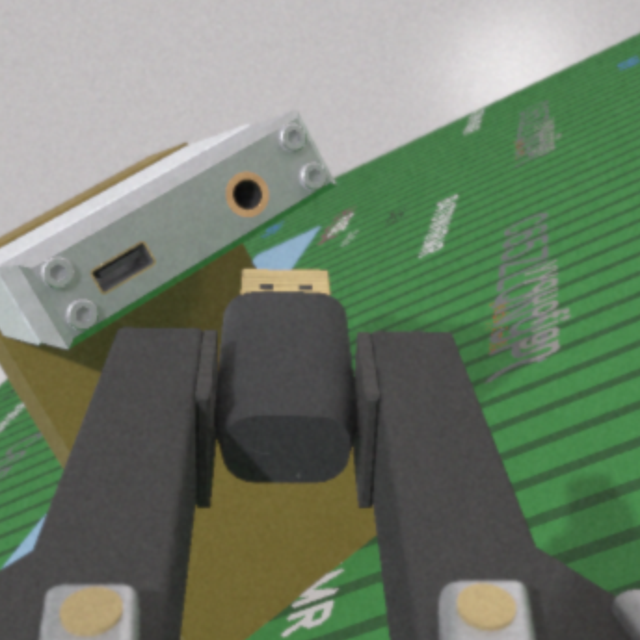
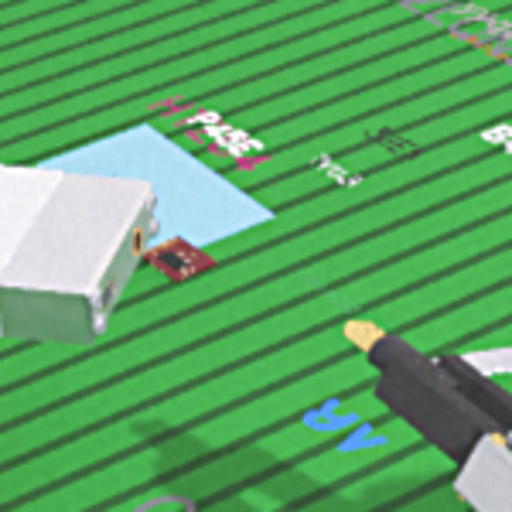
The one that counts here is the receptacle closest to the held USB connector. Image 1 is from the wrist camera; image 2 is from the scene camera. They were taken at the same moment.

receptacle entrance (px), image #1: (123, 267)
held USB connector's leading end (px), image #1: (285, 283)
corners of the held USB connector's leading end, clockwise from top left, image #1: (242, 268), (328, 269), (326, 297), (242, 296)
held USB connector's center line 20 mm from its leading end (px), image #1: (285, 354)
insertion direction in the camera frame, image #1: [-0.46, 0.05, 0.89]
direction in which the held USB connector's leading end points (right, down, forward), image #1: [-0.08, -0.40, 0.91]
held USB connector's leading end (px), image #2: (356, 327)
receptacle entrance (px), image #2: (108, 292)
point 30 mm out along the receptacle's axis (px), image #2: (196, 301)
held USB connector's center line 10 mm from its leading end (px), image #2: (378, 344)
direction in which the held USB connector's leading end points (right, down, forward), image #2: [-0.69, -0.60, 0.41]
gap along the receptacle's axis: 82.7 mm
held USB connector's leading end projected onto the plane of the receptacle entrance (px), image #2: (109, 302)
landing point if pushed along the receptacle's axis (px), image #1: (132, 283)

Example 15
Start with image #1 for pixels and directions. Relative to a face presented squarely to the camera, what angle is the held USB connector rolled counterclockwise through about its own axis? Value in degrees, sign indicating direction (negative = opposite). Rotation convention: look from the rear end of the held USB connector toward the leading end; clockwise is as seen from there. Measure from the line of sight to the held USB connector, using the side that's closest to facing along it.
-2

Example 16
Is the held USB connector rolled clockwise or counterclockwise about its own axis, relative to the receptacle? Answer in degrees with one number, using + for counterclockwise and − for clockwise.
-27

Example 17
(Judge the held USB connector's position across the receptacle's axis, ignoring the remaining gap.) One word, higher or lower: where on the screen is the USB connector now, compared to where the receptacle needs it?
lower

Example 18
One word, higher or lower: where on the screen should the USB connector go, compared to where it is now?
higher

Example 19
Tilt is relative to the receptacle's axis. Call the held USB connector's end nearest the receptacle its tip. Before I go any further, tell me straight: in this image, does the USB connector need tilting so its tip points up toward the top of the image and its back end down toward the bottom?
No

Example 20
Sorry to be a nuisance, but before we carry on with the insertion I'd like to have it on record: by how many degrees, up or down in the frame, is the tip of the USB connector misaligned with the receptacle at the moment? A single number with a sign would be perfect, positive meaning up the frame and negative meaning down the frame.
+27°

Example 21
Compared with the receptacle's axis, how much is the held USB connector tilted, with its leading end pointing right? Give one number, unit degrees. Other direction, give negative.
20

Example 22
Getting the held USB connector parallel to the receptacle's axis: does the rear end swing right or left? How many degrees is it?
20° right
